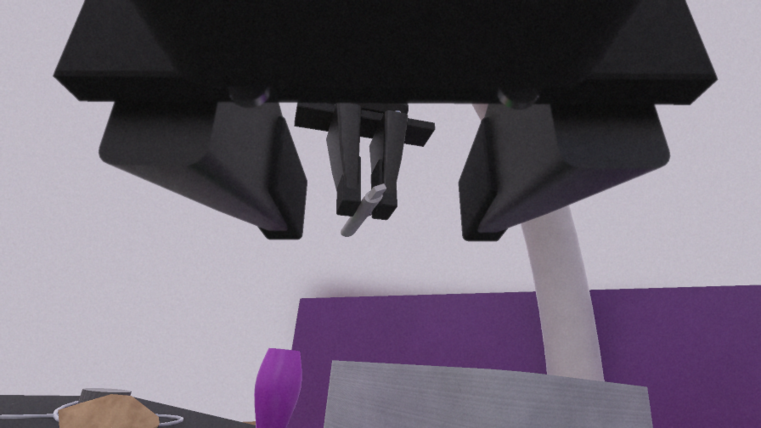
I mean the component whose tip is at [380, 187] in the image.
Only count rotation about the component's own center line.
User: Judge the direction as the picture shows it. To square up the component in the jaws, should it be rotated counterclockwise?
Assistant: No
